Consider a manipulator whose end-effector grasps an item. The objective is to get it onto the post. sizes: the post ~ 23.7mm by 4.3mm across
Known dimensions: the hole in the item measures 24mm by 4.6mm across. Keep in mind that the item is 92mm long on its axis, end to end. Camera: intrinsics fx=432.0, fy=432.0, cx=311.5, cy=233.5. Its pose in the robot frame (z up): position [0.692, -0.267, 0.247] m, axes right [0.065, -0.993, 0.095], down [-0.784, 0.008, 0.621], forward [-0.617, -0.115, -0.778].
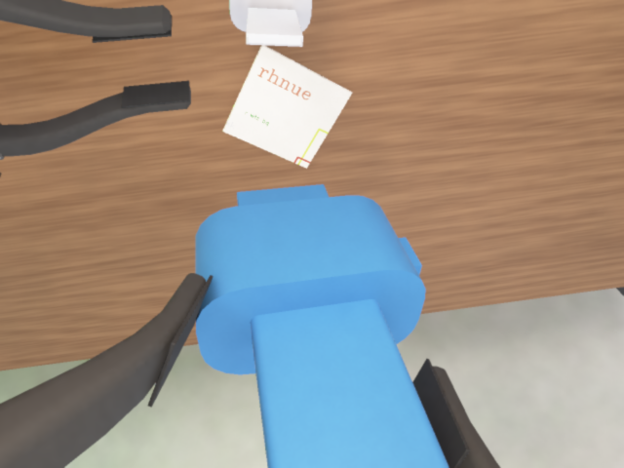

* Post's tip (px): (274, 40)
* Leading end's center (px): (281, 198)
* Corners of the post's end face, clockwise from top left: (246, 35), (302, 37), (302, 46), (247, 44)
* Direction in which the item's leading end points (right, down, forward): [-0.21, -0.63, 0.75]
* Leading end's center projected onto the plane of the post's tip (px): (274, 109)
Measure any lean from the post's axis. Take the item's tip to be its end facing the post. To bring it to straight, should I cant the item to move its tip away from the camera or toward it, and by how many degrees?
Tip away from the camera, 2°
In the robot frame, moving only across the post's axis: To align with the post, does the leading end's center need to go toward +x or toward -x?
+x
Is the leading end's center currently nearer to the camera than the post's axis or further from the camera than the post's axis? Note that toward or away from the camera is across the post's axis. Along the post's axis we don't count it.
Further
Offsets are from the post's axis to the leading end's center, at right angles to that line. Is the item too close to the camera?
No.
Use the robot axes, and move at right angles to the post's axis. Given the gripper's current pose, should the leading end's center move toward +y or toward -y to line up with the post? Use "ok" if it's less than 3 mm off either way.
ok
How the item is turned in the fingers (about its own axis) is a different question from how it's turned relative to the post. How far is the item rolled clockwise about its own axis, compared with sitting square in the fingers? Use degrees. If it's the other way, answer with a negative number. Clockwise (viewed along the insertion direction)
-21
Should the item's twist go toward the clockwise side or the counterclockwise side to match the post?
clockwise
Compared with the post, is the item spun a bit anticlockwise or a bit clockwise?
anticlockwise
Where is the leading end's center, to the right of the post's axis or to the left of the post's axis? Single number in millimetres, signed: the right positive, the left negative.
-2.5
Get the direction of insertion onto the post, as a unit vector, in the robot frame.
[0.00, 0.00, -1.00]
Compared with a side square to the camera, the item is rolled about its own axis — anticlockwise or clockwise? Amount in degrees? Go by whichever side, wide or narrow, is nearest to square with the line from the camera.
Clockwise, 11°
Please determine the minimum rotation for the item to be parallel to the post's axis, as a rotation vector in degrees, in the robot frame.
[-6, 1, 0]
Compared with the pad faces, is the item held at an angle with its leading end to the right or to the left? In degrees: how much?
Left, 20°
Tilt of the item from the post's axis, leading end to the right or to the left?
Left
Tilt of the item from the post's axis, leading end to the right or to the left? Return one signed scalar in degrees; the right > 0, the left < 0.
-6
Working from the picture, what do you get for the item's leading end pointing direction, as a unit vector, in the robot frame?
[0.02, 0.11, -0.99]
